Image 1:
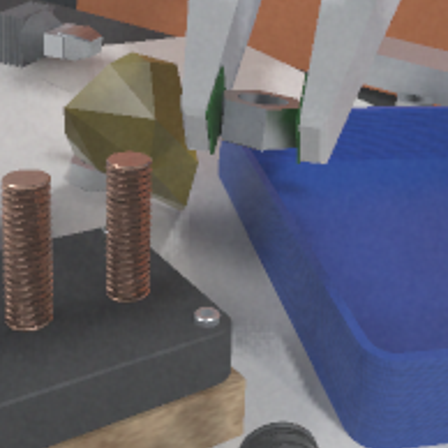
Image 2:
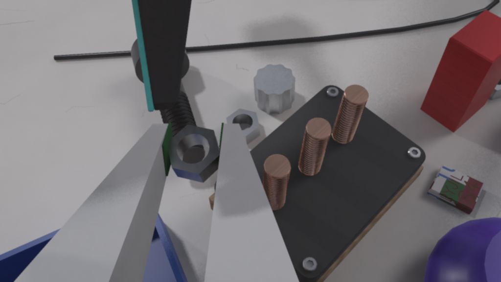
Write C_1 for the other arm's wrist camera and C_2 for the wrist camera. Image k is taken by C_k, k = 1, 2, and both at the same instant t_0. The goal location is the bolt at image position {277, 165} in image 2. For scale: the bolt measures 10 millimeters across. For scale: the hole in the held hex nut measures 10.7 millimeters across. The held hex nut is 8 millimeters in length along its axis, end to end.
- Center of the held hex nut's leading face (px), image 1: x=257, y=138
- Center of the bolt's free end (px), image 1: x=128, y=158
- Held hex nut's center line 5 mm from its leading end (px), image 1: x=260, y=115
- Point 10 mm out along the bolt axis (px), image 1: x=129, y=114
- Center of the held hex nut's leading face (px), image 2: x=197, y=158
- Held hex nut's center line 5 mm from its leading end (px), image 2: x=195, y=152
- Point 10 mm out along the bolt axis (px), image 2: x=279, y=152
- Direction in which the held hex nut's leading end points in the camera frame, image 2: [0.07, 0.43, 0.90]
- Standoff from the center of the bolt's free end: 7.1 mm
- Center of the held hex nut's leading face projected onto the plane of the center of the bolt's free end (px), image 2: x=199, y=168
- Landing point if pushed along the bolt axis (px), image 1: x=256, y=171

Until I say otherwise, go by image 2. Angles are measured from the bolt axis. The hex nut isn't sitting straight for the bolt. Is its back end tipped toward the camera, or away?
Toward

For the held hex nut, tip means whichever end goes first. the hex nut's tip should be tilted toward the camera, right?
yes

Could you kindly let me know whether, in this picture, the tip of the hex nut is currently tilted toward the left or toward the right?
The tip is tilted toward the right.

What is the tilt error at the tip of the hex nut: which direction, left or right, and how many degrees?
Right, 5°

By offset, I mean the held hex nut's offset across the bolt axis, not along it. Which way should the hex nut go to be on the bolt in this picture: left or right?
right

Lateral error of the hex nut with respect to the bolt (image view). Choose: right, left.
Left
